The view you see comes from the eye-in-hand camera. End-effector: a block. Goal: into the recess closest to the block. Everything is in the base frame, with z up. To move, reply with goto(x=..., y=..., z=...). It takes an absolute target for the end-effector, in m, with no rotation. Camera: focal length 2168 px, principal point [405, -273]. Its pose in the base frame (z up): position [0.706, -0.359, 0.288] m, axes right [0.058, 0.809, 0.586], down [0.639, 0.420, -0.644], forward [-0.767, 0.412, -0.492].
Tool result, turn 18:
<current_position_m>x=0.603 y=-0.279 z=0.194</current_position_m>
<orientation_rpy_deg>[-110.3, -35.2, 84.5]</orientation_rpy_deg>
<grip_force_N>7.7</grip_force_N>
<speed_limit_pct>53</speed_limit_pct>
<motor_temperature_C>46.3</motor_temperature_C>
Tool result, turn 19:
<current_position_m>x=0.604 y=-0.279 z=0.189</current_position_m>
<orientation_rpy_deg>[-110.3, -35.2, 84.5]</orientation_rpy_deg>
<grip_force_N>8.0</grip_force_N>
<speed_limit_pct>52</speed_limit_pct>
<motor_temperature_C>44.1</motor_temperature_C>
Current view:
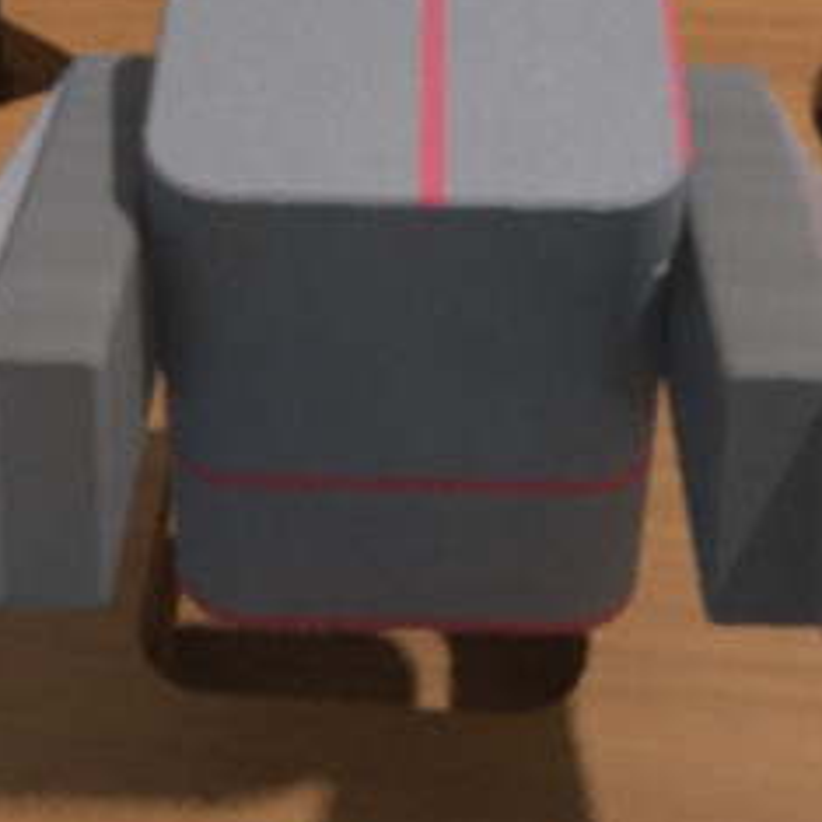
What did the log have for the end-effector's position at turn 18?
x=0.603 y=-0.279 z=0.194
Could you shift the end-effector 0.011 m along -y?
goto(x=0.604, y=-0.290, z=0.189)
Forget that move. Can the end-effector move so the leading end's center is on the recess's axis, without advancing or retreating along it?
goto(x=0.603, y=-0.281, z=0.187)
